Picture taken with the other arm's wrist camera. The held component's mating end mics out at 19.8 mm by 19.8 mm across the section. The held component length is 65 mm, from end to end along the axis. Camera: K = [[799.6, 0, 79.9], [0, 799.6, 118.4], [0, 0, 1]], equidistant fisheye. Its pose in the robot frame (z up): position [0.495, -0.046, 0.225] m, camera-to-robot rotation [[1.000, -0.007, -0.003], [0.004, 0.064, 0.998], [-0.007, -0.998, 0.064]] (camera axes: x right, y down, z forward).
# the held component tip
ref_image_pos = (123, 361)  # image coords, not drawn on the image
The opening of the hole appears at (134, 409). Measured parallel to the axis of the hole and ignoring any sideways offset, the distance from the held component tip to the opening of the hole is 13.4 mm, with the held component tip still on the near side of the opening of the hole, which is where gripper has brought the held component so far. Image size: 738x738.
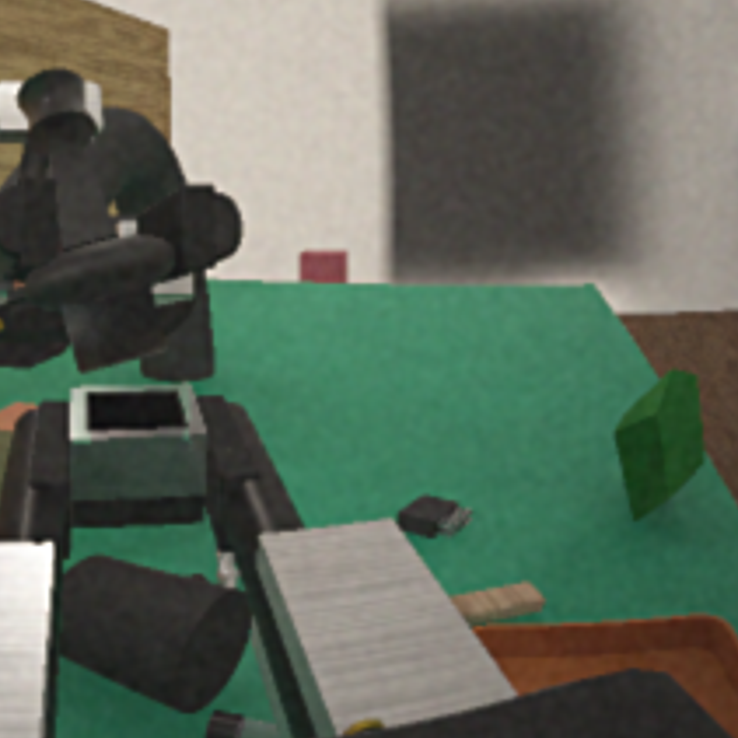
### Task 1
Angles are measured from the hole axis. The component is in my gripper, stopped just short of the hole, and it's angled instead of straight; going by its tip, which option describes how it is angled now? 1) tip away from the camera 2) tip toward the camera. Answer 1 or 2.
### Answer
2
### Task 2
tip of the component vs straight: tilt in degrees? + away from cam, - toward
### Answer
-19°
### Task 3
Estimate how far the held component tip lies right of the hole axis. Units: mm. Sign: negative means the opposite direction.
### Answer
-2.4
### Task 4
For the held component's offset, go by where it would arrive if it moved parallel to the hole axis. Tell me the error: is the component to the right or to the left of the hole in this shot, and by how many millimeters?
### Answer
To the left, 2.4 millimeters
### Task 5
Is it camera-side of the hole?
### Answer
Yes.
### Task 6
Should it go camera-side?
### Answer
No.
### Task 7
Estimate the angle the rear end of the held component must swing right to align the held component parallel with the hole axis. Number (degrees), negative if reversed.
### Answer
15
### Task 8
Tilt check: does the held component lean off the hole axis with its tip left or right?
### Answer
Right
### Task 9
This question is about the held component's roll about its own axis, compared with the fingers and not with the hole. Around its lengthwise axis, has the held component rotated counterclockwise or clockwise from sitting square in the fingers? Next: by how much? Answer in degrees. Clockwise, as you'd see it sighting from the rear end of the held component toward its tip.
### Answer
13° clockwise
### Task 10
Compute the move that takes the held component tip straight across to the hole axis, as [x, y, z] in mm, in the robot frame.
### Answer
[2.6, 3.3, 0.4]
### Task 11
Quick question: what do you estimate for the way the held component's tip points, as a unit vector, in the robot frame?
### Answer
[0.25, -0.22, -0.94]
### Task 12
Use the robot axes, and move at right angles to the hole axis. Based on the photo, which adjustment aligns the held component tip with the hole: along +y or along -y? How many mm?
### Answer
3.3 mm +y
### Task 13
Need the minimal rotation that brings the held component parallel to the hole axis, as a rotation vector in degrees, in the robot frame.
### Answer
[19, 14, 2]
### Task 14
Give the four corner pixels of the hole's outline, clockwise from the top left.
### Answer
(89, 394), (174, 391), (184, 426), (90, 429)
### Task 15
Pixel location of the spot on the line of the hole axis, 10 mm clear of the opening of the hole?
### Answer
(134, 370)
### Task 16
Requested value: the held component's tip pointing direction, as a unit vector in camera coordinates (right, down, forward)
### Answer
[0.26, 0.93, -0.28]
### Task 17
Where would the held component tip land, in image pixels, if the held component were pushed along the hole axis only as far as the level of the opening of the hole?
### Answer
(124, 415)
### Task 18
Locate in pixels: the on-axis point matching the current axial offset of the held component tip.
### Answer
(134, 356)
